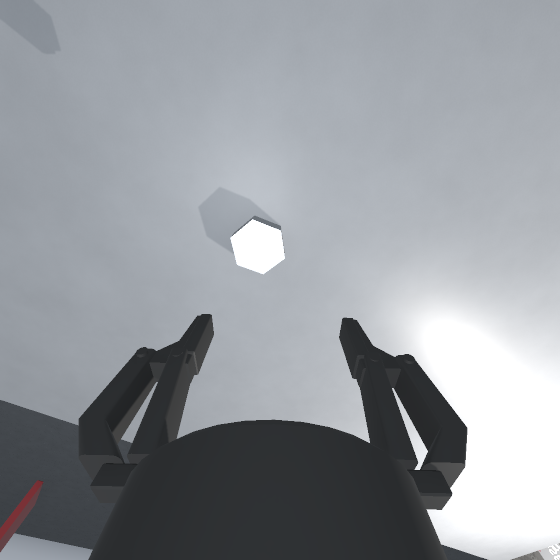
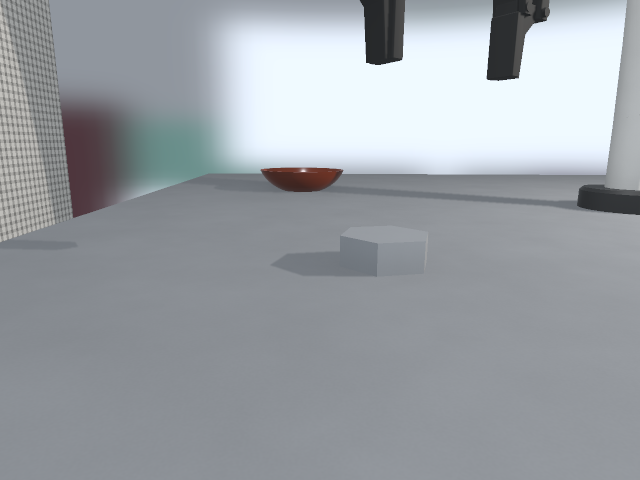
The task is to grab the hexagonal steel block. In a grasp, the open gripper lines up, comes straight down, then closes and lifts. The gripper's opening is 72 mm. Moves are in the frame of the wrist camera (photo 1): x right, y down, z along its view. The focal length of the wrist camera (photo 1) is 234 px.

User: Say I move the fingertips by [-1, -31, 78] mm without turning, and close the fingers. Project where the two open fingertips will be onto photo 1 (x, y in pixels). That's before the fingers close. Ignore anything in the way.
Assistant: [237, 273] and [317, 276]

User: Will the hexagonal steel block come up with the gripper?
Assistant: No.

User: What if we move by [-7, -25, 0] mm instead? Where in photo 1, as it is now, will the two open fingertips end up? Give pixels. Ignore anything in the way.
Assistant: [201, 280] and [328, 284]

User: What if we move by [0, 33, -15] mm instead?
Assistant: [204, 395] and [348, 399]

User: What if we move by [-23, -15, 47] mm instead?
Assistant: [200, 293] and [294, 296]

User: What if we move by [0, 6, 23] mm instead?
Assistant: [223, 326] and [331, 329]
